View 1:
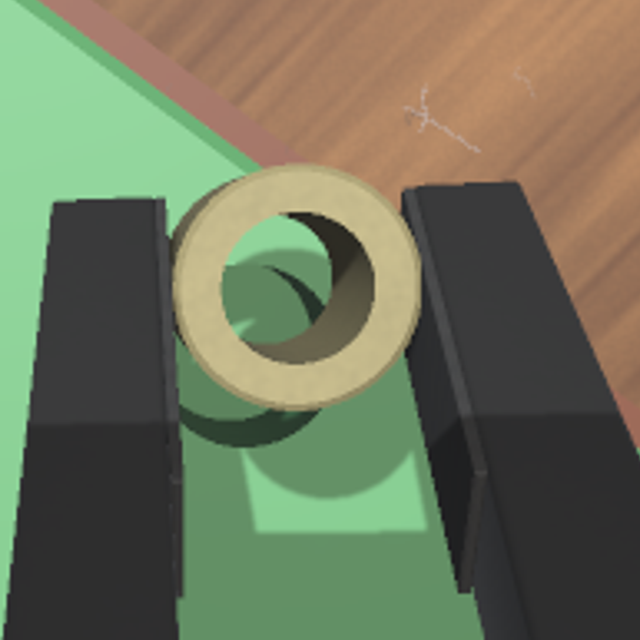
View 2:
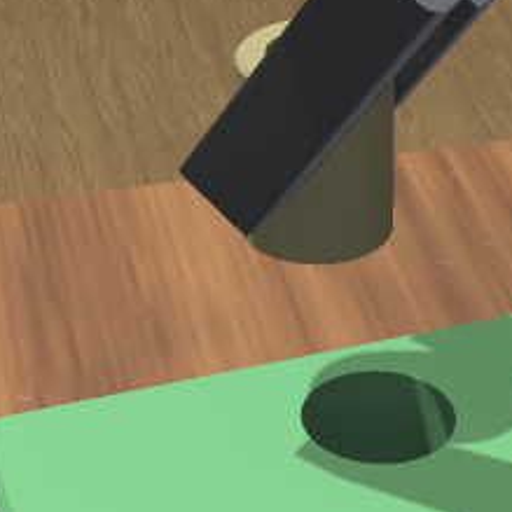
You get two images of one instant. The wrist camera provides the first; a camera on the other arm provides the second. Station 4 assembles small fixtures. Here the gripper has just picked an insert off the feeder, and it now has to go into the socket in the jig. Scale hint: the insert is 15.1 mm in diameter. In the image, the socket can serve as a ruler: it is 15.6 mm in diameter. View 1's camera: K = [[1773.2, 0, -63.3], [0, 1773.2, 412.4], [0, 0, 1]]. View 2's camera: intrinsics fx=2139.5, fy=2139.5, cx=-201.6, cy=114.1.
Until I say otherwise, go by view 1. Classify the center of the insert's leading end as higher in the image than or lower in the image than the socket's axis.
Higher
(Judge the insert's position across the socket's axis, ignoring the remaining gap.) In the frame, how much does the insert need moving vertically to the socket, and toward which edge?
7 mm, toward the bottom edge
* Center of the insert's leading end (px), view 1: x=266, y=279
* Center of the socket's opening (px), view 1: x=244, y=356
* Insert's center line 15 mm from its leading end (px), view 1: x=289, y=286
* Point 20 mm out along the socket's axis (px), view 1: x=263, y=375
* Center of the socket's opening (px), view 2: x=377, y=416
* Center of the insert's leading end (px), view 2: x=315, y=223
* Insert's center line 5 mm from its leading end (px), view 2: x=315, y=181
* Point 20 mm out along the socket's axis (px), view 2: x=377, y=255
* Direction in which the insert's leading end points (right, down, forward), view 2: [0.12, 0.87, 0.47]
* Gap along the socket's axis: 21 mm
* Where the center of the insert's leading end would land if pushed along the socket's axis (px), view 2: x=318, y=392
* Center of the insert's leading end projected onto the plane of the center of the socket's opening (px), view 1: x=246, y=272
